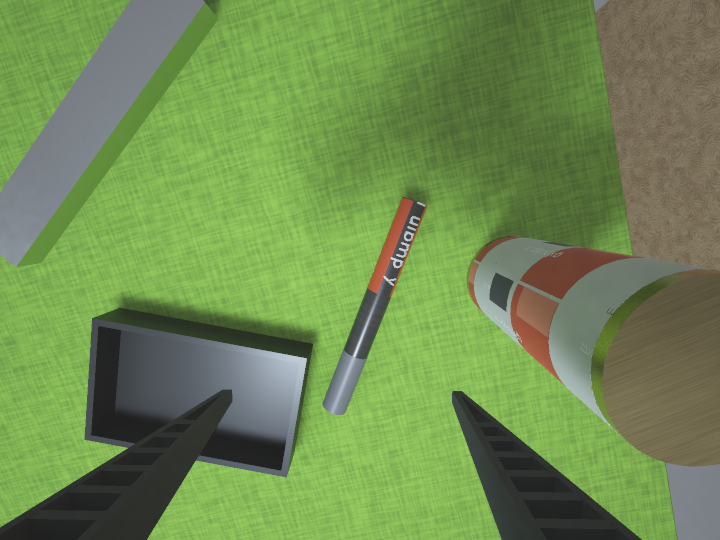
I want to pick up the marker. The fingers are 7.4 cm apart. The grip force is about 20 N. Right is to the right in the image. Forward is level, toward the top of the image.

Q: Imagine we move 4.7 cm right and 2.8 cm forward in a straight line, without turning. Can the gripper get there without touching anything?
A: No.
